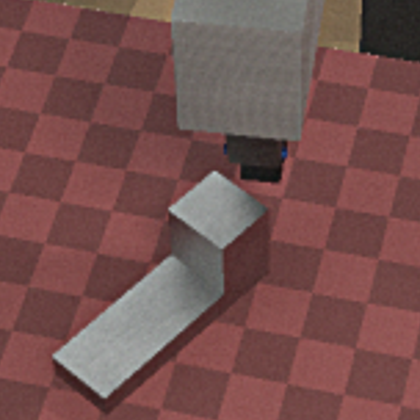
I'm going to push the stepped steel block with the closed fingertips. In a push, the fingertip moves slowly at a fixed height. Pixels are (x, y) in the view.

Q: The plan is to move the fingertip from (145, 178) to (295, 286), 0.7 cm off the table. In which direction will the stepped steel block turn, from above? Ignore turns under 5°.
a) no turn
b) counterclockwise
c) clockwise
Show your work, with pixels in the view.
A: In the view, it goes mostly right.
The center of mass is at (185, 281). Projected to the push's height, it's at (186, 290).
The push's line passes above the center of mass.
Pushing right, above the center of mass, turns it clockwise.
Answer: c
